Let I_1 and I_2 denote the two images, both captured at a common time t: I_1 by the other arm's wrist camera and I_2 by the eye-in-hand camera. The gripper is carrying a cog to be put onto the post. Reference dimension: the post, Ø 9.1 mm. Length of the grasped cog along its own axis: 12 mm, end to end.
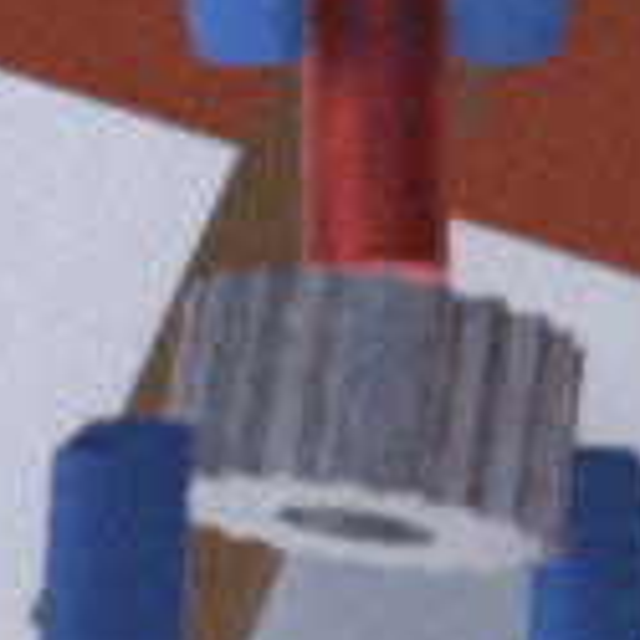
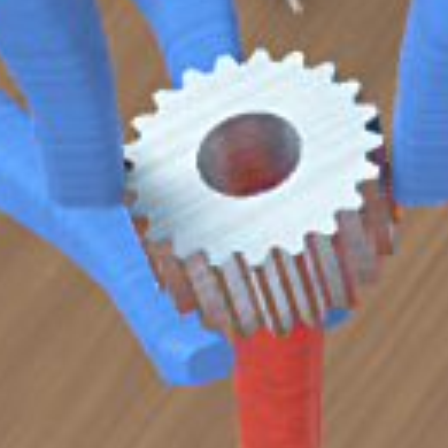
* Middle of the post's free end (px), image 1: [376, 276]
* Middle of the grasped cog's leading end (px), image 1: [386, 327]
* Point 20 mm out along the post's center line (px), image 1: [378, 610]
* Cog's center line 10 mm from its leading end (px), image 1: [360, 491]
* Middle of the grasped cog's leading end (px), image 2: [273, 230]
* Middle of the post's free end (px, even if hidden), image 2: [278, 269]
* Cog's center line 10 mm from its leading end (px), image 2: [253, 167]
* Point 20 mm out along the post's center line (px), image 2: [277, 141]
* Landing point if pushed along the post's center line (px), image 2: [273, 250]
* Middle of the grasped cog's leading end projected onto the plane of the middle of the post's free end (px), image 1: [386, 270]
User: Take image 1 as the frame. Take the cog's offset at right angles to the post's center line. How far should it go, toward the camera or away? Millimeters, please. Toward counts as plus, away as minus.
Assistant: -2.1 mm
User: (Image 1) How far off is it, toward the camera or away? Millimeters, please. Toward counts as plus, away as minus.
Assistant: +2.1 mm
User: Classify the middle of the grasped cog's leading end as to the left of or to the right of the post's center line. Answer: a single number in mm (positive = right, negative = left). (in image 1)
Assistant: 0.6
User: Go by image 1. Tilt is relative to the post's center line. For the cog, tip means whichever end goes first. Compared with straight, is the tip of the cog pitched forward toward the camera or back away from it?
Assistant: The tip is pitched back away from the camera.
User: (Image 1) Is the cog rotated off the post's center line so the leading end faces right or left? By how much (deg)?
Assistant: 9 degrees right
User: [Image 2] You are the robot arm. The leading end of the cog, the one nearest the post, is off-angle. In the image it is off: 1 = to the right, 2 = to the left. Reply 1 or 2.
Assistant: 1
